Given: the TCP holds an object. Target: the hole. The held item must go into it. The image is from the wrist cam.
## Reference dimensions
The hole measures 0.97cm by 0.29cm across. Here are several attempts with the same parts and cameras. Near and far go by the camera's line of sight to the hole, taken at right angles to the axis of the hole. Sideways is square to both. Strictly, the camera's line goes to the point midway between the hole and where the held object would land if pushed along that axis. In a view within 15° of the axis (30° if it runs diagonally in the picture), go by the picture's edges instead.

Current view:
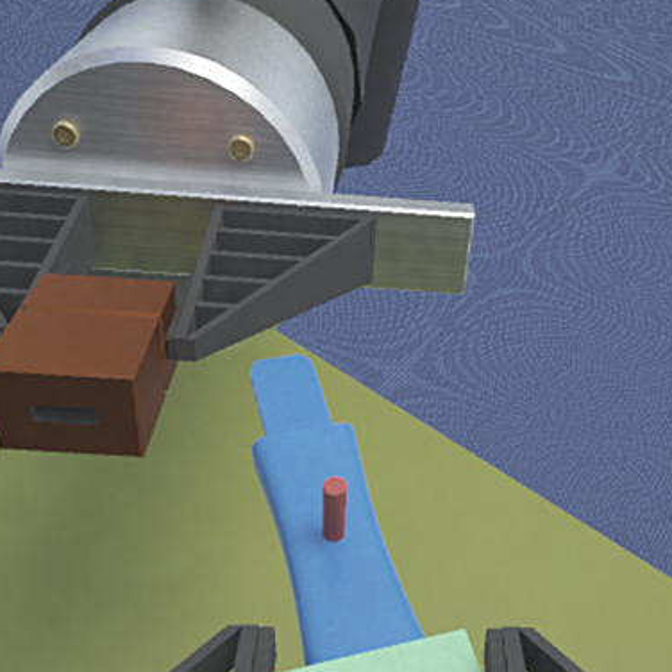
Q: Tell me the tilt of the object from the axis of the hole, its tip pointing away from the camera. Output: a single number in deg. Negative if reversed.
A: -5.4
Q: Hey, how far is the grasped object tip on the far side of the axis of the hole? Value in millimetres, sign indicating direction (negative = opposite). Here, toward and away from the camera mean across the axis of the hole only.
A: -24
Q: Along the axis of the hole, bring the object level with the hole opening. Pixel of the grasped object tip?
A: (281, 347)
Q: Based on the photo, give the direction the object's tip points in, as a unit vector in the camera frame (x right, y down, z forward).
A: [-0.29, -0.72, 0.63]

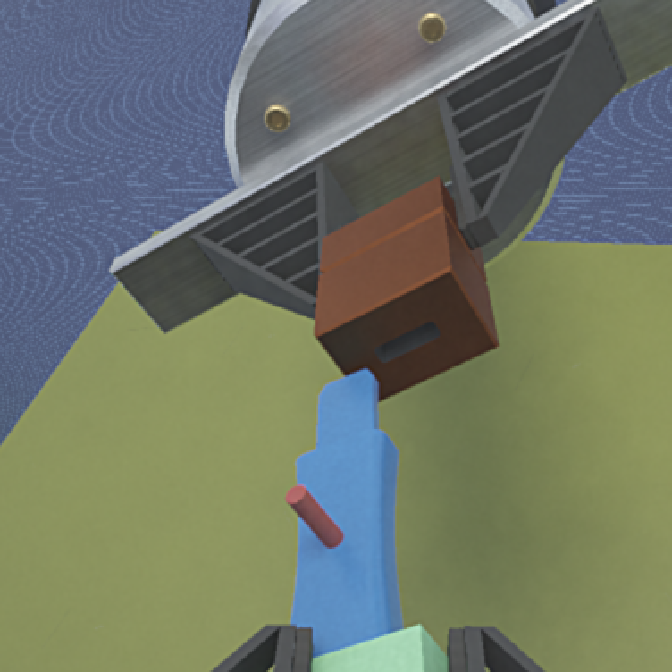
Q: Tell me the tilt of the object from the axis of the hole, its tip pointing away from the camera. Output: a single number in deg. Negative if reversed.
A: -4.2
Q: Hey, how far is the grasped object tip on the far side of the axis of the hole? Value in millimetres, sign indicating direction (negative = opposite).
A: 5
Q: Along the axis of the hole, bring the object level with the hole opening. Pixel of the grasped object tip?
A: (348, 372)
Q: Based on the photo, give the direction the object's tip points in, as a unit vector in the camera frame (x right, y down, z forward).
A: [-0.04, -0.68, 0.74]

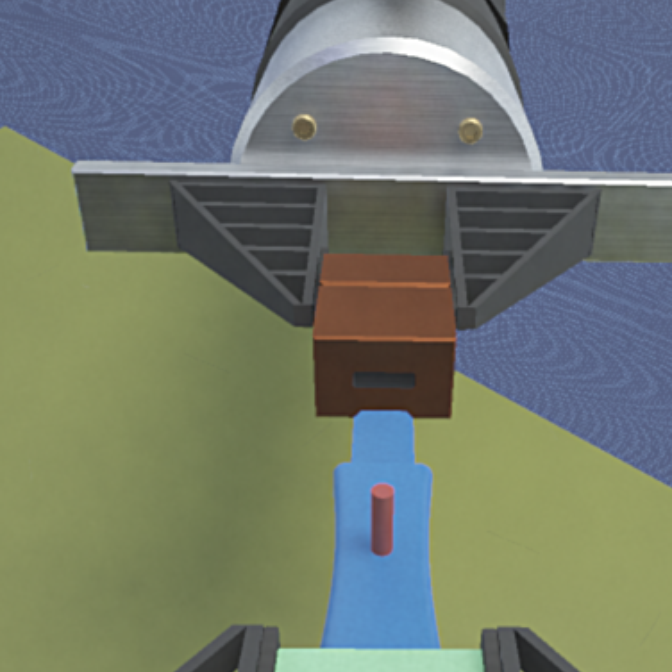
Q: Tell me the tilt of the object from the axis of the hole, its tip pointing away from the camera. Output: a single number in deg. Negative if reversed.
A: 0.0
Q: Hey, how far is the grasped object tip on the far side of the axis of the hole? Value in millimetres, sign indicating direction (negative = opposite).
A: 0
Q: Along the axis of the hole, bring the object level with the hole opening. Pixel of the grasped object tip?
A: (384, 380)
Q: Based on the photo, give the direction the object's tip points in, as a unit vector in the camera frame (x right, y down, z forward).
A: [-0.02, -0.57, 0.82]

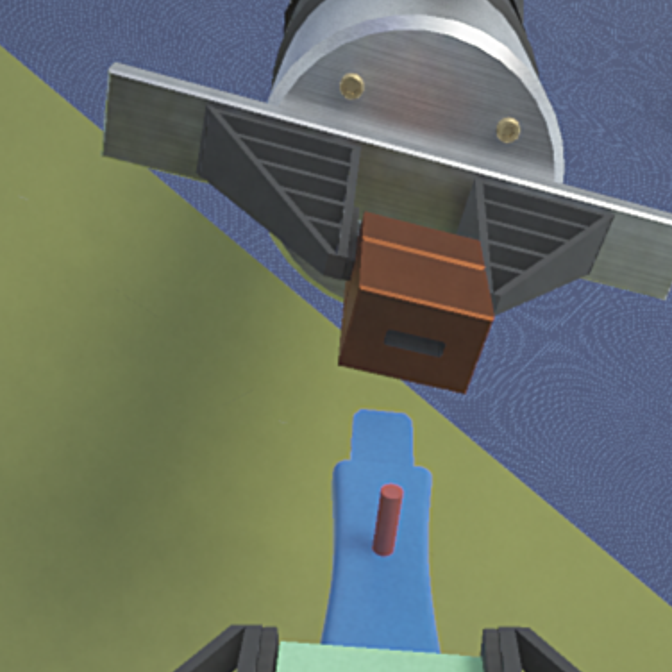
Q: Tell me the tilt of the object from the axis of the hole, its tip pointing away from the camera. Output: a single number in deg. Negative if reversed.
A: 0.0
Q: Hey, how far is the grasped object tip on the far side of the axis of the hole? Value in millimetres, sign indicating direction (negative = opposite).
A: 3
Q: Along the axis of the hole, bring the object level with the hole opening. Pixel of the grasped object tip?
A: (383, 359)
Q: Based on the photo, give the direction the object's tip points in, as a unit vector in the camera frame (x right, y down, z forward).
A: [-0.02, -0.57, 0.82]

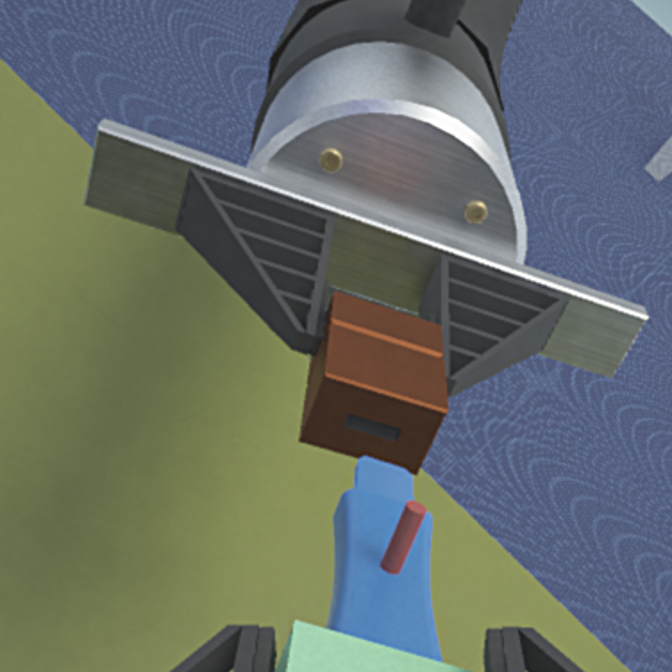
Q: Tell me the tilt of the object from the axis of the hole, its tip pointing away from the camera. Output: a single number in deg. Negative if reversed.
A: 10.8
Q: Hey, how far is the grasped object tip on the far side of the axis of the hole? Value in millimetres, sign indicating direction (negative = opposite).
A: -5
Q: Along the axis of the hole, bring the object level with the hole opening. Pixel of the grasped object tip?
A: (384, 402)
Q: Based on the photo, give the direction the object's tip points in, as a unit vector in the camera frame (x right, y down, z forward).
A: [-0.02, -0.41, 0.91]

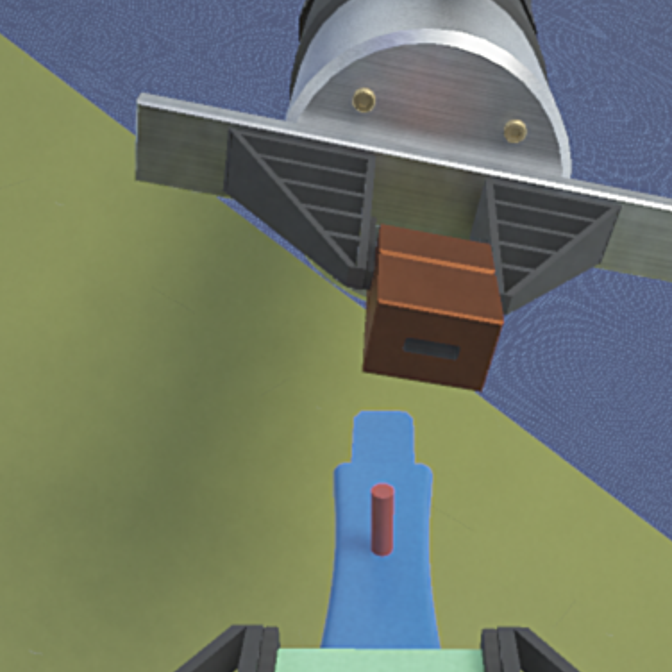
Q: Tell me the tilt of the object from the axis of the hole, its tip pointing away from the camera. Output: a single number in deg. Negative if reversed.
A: 1.9
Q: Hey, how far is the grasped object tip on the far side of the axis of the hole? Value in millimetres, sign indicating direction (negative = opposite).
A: -5
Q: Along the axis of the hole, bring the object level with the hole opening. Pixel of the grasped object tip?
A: (385, 325)
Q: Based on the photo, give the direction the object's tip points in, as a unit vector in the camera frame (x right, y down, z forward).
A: [-0.02, -0.57, 0.82]

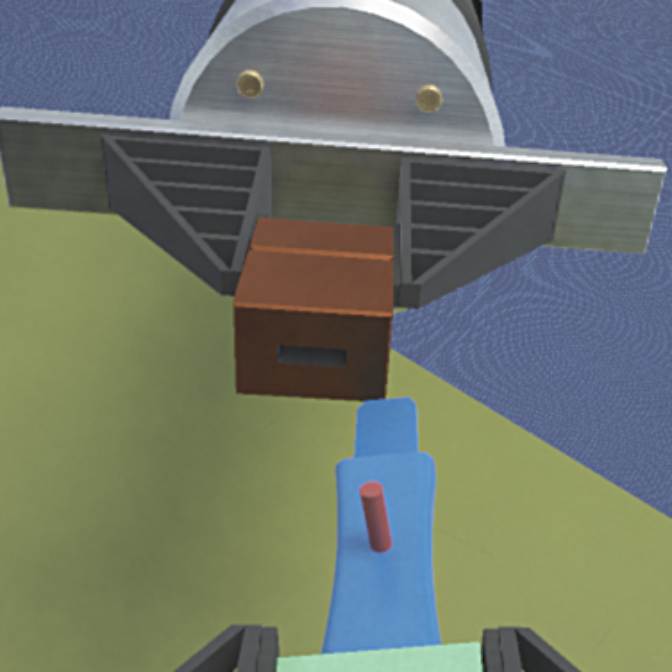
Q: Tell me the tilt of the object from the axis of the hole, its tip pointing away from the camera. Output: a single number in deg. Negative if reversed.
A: -2.5
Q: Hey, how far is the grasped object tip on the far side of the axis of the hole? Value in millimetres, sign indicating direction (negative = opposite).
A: 7
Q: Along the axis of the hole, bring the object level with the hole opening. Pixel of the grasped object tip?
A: (387, 401)
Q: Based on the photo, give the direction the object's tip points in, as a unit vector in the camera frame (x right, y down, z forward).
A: [-0.01, -0.61, 0.79]

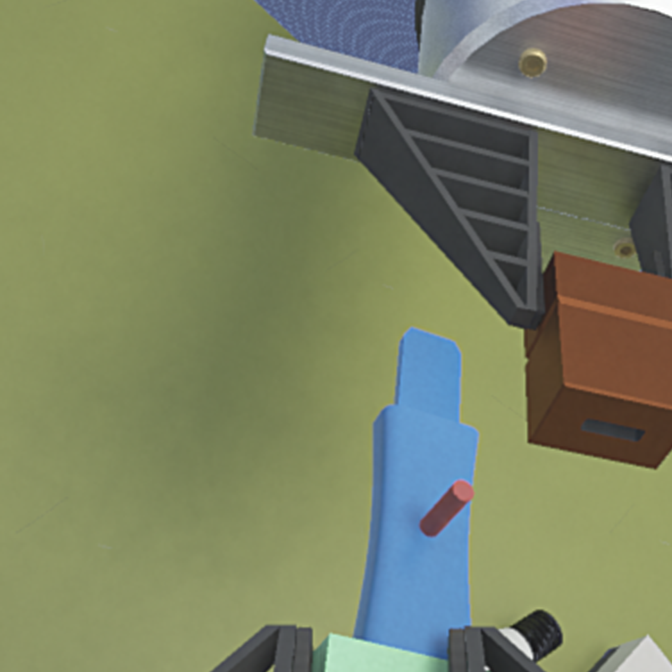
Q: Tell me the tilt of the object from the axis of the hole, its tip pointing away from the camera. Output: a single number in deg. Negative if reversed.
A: -2.4
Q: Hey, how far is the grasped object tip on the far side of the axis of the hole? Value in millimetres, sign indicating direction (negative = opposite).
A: -22
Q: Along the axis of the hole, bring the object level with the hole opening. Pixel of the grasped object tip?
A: (431, 336)
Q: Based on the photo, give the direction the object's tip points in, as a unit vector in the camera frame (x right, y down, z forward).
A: [0.06, -0.79, 0.61]
